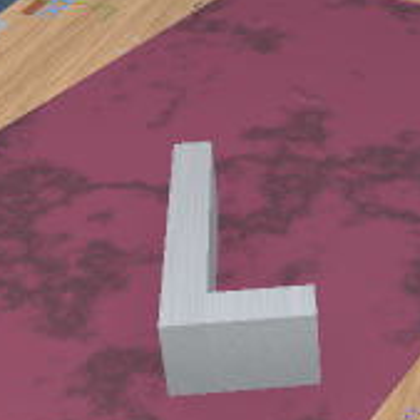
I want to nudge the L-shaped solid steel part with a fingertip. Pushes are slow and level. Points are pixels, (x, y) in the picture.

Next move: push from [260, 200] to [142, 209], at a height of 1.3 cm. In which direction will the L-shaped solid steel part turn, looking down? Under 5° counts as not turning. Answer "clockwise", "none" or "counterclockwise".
counterclockwise
